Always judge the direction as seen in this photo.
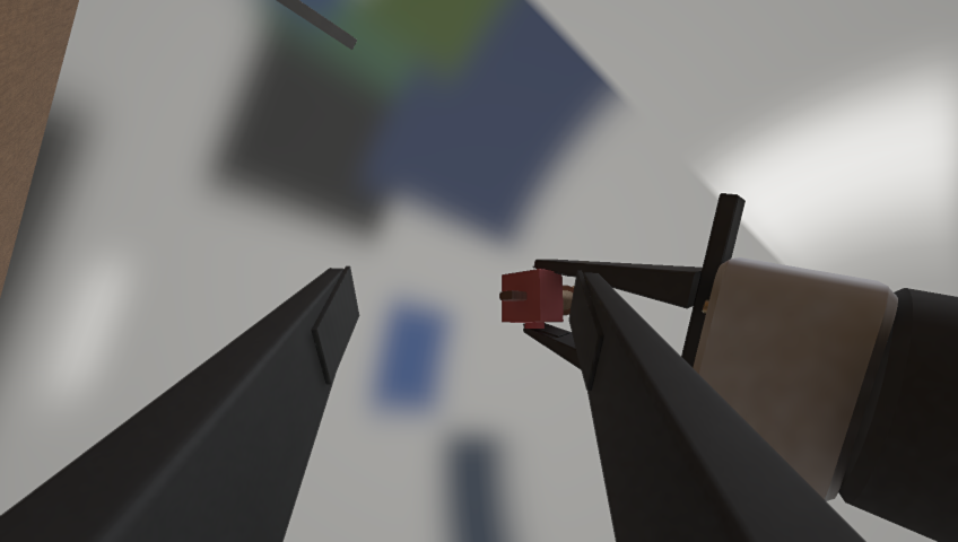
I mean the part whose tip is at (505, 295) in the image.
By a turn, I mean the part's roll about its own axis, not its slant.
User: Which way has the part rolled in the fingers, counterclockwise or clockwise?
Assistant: counterclockwise
